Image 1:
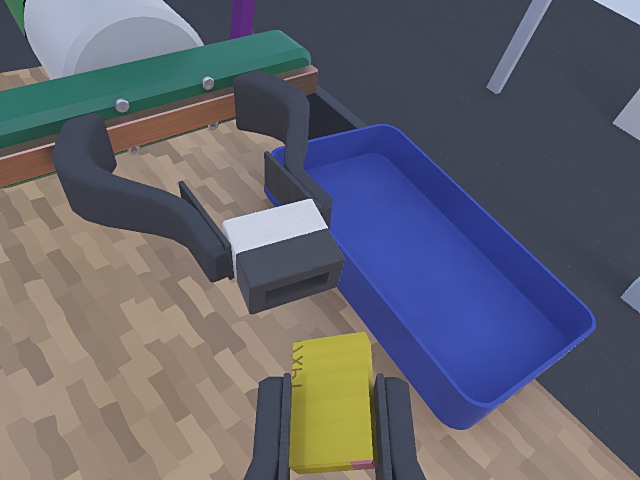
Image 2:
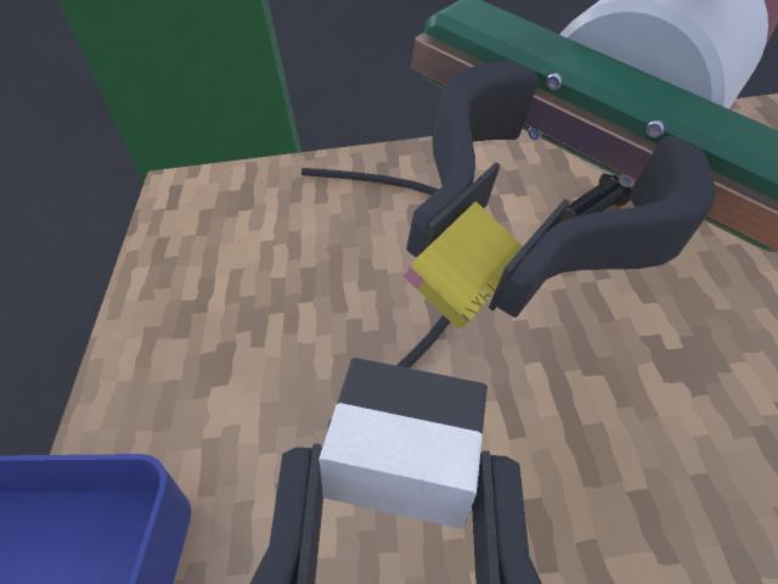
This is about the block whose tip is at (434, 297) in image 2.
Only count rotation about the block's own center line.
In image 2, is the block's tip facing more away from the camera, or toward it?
Toward
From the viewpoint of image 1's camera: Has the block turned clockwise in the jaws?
No
